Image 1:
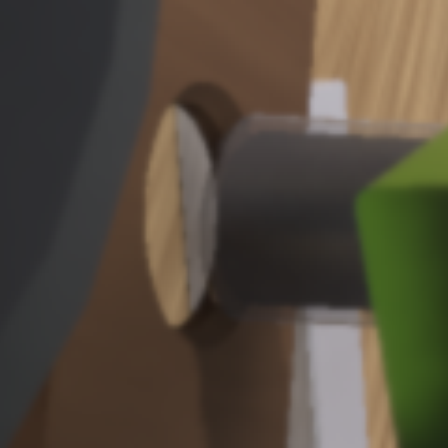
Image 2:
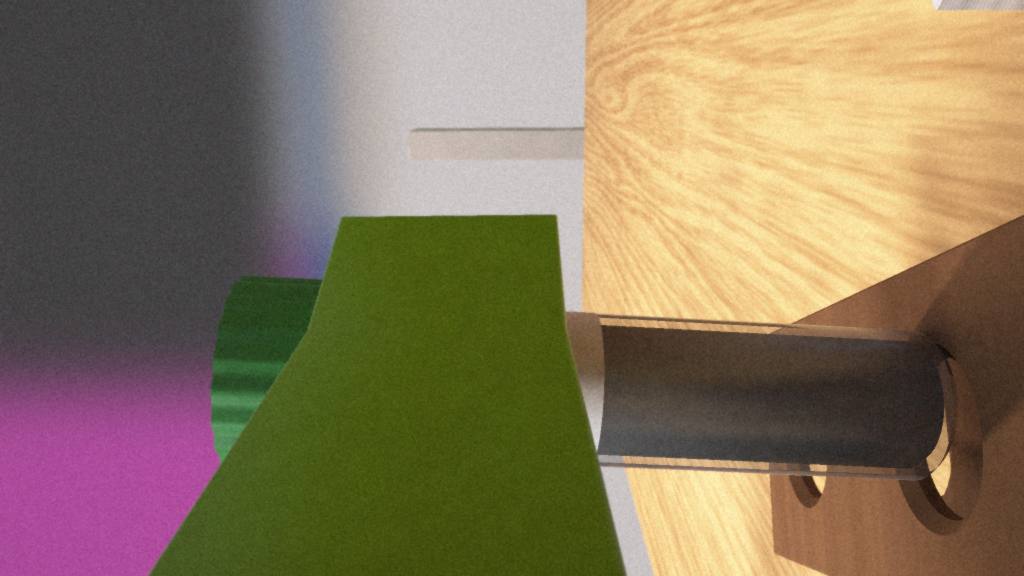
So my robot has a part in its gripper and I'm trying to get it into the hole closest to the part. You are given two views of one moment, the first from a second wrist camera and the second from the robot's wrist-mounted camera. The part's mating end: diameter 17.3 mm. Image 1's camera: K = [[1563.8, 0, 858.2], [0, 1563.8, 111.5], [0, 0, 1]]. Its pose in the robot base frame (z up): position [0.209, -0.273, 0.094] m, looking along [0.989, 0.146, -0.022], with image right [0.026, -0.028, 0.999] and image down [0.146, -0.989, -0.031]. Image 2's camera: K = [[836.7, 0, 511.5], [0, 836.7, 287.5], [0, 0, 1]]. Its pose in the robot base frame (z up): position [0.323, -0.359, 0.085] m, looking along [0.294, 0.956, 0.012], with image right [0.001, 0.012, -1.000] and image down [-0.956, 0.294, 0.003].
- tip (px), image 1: [238, 216]
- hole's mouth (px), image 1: [209, 214]
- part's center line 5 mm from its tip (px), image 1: [297, 219]
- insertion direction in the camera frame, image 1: [-1.00, 0.03, 0.02]
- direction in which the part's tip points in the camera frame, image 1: [-1.00, -0.05, 0.00]
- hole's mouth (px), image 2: [930, 436]
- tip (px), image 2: [918, 404]
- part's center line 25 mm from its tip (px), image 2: [707, 394]
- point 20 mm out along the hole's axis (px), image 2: [756, 437]
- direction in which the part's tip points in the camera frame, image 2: [1.00, 0.06, 0.05]
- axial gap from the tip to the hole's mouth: 0.8 mm
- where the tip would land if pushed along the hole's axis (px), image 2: [925, 404]
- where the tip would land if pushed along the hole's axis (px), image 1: [228, 216]
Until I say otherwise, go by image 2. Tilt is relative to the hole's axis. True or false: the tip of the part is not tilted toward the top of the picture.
True
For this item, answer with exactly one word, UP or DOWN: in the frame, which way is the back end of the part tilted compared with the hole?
UP
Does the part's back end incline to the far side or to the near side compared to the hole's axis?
near side
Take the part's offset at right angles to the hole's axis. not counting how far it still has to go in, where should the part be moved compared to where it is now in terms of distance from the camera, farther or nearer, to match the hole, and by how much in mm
nearer, 0.6 mm
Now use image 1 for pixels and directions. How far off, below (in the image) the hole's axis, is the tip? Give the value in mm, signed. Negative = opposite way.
0.2
